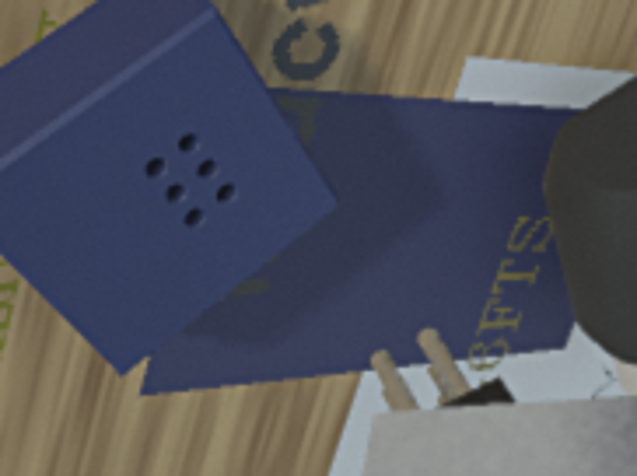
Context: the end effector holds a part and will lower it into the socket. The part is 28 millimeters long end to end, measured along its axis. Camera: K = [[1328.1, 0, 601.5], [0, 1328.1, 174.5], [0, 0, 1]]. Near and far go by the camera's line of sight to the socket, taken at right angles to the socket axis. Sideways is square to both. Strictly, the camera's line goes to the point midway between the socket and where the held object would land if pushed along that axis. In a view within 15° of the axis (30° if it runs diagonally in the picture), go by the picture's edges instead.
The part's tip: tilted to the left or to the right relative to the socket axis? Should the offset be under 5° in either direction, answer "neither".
right
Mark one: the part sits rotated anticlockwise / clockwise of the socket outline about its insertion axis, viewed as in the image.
clockwise
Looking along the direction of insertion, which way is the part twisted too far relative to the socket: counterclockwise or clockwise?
clockwise
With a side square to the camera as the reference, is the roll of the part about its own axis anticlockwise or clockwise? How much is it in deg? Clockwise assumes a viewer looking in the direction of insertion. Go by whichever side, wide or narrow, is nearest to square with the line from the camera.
clockwise, 8°
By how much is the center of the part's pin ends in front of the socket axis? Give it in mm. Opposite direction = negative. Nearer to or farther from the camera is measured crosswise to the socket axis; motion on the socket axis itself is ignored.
3.5
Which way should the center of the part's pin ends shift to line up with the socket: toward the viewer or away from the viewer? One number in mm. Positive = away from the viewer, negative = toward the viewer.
3.5
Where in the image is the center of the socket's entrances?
[192, 181]
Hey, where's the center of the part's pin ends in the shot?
[413, 378]
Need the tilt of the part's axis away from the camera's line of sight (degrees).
51°
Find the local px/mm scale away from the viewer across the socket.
9.0
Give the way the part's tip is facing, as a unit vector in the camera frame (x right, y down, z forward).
[-0.49, -0.57, 0.66]
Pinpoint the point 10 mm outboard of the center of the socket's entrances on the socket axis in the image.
[244, 236]
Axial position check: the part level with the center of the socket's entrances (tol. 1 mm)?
no
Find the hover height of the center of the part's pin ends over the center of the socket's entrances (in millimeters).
36.7 mm
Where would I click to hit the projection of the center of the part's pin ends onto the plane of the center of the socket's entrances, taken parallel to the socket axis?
[186, 145]
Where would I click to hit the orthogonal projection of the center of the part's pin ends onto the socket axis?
[416, 418]
